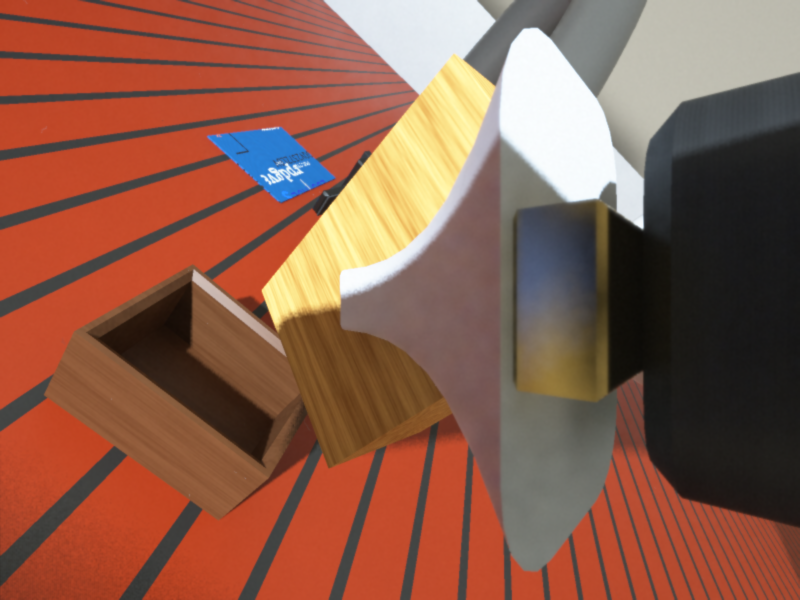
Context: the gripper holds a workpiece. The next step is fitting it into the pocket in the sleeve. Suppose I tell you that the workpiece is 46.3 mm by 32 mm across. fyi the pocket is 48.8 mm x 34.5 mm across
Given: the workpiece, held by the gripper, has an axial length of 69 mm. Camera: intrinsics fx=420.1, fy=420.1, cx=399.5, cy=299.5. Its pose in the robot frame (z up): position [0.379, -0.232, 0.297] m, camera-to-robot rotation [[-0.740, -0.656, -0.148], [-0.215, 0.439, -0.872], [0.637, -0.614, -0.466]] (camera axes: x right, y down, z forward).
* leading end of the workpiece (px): x=343, y=364
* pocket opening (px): x=226, y=358
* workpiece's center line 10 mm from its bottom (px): x=365, y=345
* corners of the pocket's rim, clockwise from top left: x=100, y=333, x=194, y=276, x=317, y=376, x=264, y=458
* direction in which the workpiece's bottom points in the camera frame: [-0.64, 0.55, 0.54]
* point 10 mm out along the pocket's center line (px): x=242, y=337
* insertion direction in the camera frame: [-0.64, 0.61, 0.47]
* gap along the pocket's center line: 24.1 mm
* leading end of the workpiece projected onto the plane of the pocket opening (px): x=295, y=409

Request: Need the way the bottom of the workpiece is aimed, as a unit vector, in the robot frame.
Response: [0.03, -0.09, -1.00]

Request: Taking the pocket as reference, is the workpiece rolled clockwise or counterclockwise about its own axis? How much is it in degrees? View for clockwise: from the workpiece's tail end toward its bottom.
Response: 36.0° clockwise

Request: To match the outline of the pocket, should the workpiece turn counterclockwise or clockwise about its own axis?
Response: counterclockwise

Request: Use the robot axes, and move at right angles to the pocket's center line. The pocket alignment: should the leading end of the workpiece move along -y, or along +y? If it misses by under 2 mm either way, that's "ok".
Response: ok

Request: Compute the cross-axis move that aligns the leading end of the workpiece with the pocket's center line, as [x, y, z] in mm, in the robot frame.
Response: [24.2, 0.9, 0.0]

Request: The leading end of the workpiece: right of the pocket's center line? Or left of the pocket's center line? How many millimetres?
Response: 24.1 mm right

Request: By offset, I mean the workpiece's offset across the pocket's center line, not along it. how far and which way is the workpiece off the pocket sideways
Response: 24.1 mm right

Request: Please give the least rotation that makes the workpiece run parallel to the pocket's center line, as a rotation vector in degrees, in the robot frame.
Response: [5, 2, 0]

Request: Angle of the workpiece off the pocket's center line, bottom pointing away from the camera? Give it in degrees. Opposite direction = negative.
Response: 5.0

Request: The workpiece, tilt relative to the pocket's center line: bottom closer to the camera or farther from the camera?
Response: farther

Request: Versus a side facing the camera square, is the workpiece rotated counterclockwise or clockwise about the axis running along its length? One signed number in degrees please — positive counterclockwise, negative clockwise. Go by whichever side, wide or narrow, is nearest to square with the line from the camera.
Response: -22.9
